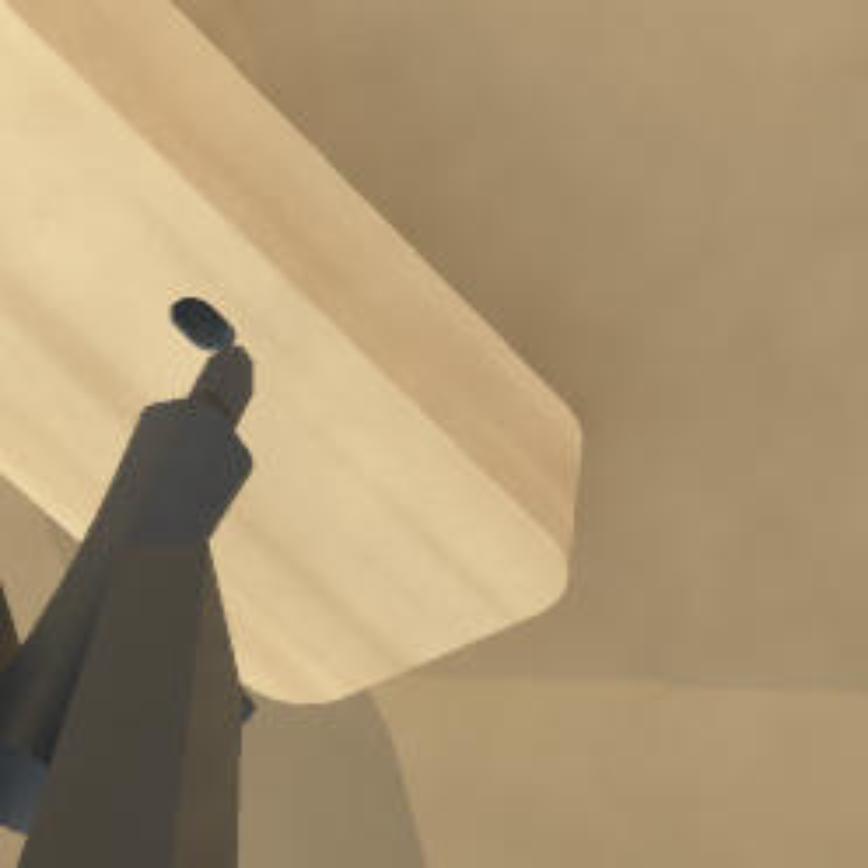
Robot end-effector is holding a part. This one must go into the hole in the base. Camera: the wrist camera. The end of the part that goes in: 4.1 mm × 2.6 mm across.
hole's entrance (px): (202, 324)
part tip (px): (240, 357)
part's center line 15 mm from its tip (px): (141, 546)
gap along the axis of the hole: 1.8 mm
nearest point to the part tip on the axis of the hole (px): (194, 344)
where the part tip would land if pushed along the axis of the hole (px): (247, 337)

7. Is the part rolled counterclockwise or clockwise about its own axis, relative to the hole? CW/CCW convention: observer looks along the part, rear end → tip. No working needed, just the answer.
clockwise

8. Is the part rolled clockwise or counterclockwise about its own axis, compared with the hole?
clockwise

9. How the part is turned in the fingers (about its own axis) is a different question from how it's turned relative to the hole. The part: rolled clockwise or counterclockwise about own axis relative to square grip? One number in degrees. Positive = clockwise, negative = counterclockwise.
-23

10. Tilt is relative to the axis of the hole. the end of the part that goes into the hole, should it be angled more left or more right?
left

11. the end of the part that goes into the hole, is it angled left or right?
right

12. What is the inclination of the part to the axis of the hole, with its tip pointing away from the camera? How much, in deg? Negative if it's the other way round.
-4
